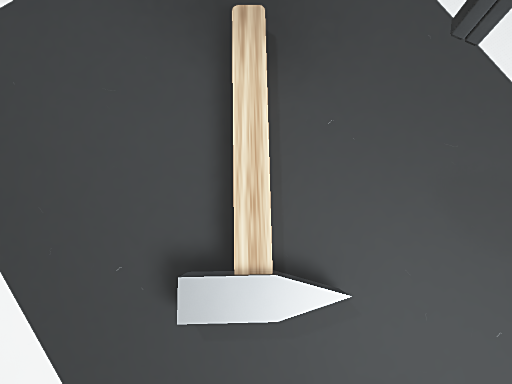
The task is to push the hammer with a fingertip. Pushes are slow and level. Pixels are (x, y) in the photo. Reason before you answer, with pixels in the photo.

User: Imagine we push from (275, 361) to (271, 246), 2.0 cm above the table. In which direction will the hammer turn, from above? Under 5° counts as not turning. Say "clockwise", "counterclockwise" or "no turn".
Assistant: Center of mass: (248, 275)
Looking along the push, its line passes 1.8 cm right of the center of mass.
Pushing on the right turns it counterclockwise.
Answer: counterclockwise
